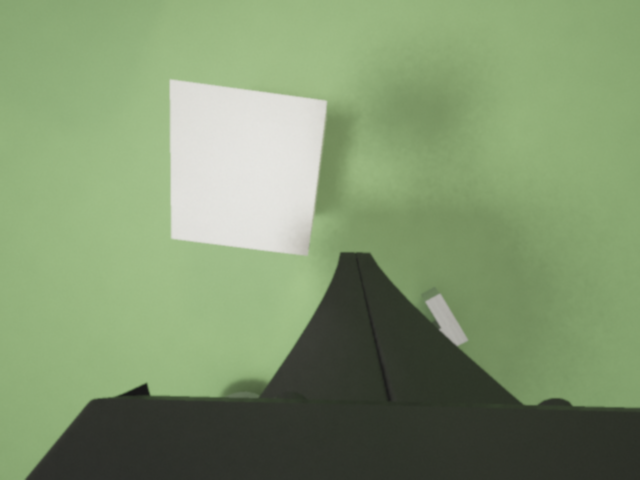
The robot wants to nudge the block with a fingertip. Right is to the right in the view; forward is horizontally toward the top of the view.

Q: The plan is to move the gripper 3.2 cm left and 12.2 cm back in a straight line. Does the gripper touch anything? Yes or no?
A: No
